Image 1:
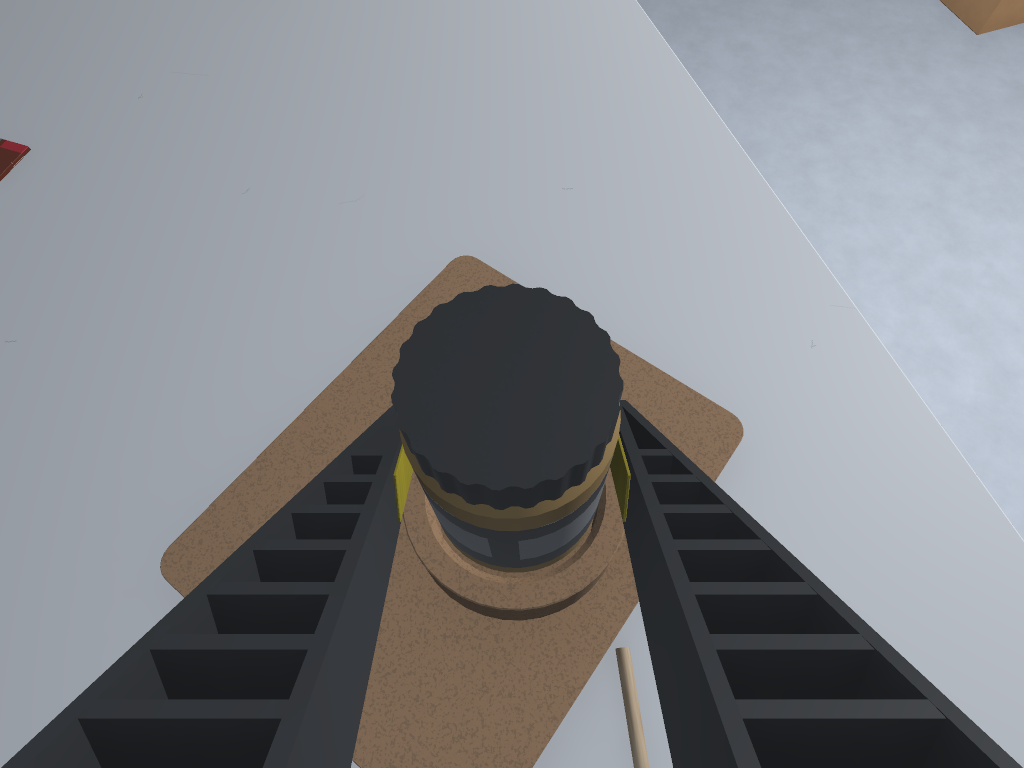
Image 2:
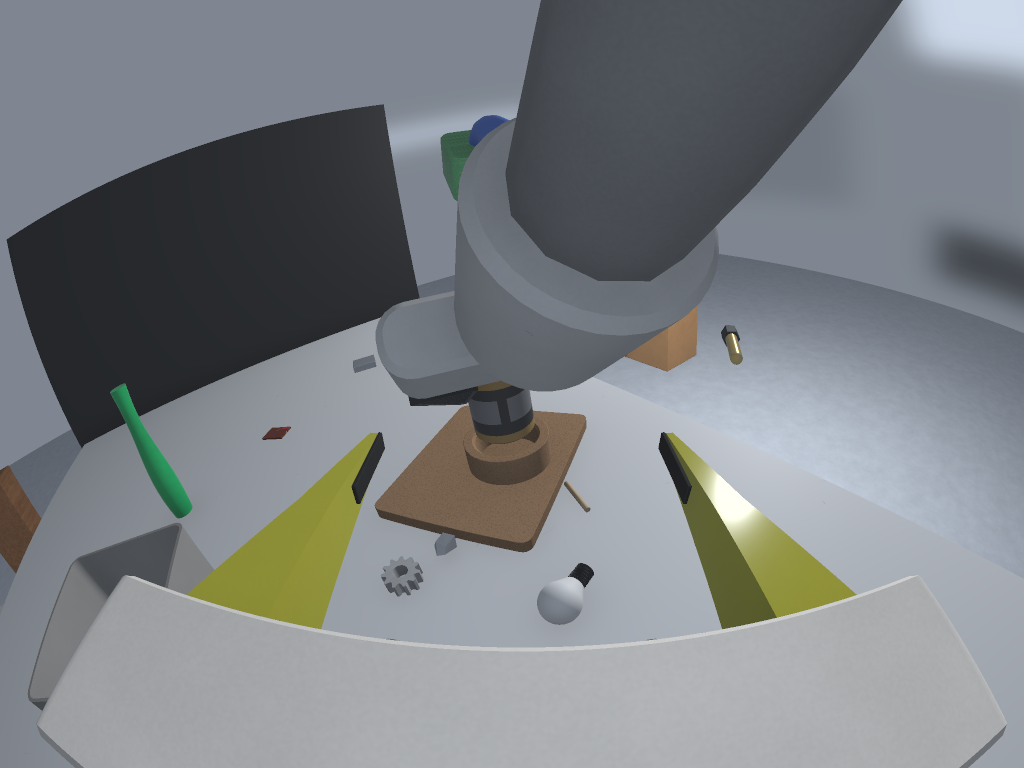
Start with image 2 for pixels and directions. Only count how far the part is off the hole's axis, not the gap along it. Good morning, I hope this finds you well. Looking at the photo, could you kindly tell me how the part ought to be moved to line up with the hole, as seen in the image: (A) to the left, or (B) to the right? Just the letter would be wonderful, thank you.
A
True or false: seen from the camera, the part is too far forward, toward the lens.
True
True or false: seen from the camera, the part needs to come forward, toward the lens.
False
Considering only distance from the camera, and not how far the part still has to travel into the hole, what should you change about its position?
Move it farther from the camera
